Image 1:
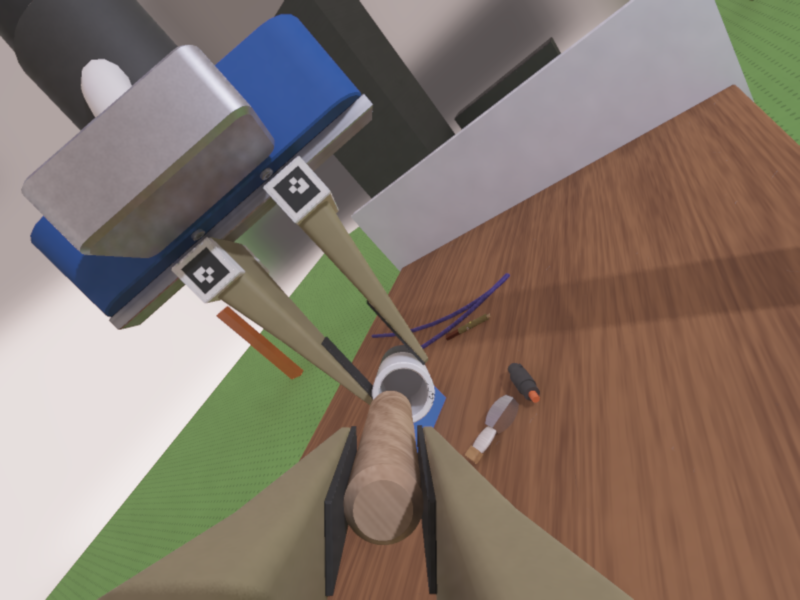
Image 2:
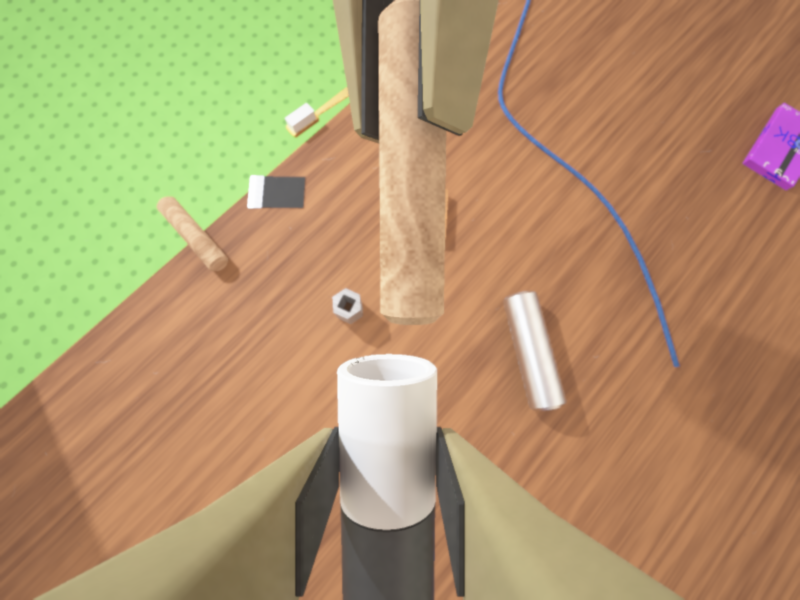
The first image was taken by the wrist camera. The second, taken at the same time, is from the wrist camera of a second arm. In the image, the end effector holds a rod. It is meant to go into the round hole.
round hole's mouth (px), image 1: (403, 393)
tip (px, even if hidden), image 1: (390, 410)
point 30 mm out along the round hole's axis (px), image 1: (404, 415)
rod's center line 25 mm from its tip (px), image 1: (388, 434)
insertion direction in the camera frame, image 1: [-0.01, 0.02, 1.00]
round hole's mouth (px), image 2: (387, 367)
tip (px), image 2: (412, 320)
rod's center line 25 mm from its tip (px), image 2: (412, 211)
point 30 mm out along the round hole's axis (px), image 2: (387, 240)
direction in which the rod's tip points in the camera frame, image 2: [0.00, 0.99, 0.12]
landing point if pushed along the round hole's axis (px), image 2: (411, 367)
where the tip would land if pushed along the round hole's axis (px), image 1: (391, 402)
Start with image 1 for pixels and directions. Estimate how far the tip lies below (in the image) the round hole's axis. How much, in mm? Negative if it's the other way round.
3.5
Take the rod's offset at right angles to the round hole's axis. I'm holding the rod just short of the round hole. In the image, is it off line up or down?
down
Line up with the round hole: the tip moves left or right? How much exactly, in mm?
4.7 mm right
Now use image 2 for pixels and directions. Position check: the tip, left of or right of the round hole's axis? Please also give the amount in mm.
5.8 mm right
